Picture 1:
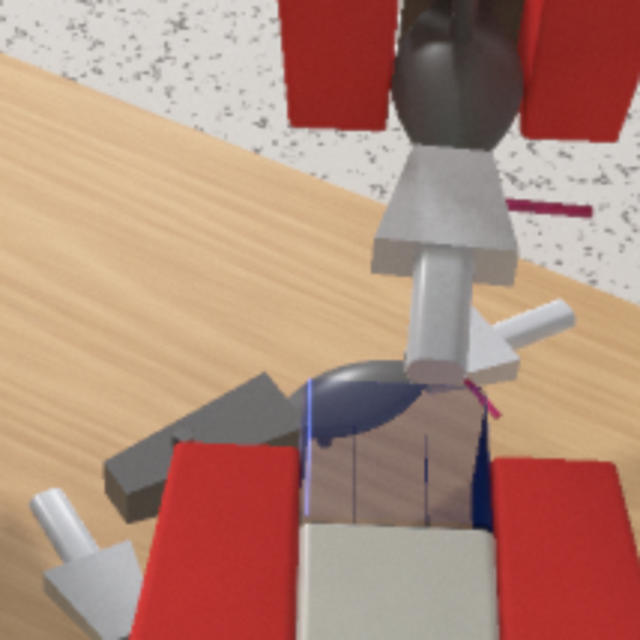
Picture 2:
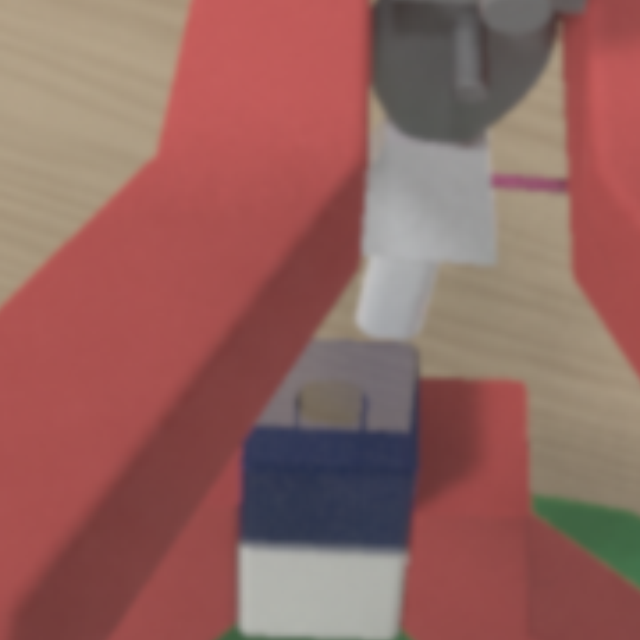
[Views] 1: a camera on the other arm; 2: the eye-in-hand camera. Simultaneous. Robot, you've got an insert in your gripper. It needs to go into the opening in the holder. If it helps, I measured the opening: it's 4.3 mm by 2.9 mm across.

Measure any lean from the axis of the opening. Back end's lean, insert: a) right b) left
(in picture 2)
a
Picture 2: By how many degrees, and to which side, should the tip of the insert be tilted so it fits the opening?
4° to the right
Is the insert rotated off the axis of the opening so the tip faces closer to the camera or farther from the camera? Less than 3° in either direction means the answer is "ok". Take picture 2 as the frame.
ok
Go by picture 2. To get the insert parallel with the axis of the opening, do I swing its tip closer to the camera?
Yes
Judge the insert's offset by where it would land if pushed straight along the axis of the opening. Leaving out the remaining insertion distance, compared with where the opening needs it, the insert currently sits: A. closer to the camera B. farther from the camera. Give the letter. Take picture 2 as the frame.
B
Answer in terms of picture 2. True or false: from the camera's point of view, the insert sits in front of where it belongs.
False
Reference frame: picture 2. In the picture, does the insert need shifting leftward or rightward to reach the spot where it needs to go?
It needs shifting leftward.
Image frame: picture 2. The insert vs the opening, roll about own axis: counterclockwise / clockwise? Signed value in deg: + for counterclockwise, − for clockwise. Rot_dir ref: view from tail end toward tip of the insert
0
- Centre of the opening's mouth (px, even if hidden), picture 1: (389, 431)
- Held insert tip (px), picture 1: (436, 372)
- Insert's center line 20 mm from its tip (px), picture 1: (451, 156)
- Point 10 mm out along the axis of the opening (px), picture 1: (388, 313)
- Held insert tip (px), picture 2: (389, 320)
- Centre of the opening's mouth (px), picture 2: (331, 402)
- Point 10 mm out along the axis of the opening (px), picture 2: (337, 315)
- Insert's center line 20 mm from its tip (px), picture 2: (437, 129)
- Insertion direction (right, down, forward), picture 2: [-0.03, 0.62, 0.79]
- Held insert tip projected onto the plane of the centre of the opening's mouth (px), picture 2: (383, 379)
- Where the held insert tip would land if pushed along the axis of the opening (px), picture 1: (438, 453)
